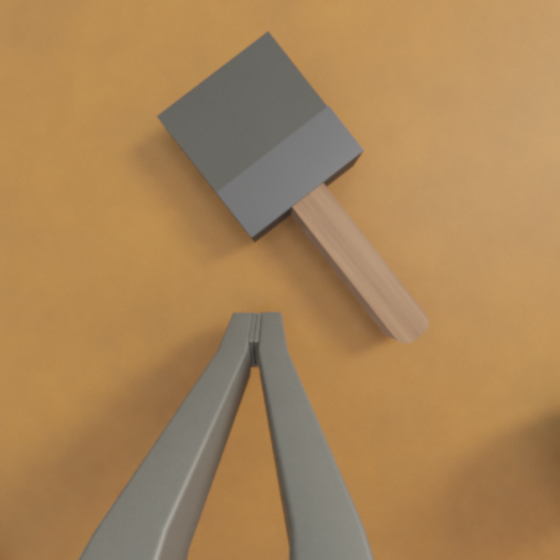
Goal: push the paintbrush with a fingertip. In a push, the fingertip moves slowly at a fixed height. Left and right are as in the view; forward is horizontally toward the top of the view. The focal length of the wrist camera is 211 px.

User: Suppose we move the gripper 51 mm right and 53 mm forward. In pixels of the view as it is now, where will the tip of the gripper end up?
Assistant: (364, 216)

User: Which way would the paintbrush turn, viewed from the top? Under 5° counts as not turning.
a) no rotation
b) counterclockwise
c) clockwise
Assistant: b

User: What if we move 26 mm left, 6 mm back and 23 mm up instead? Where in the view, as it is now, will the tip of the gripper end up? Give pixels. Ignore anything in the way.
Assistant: (182, 355)

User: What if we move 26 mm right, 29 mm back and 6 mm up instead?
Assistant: (315, 392)
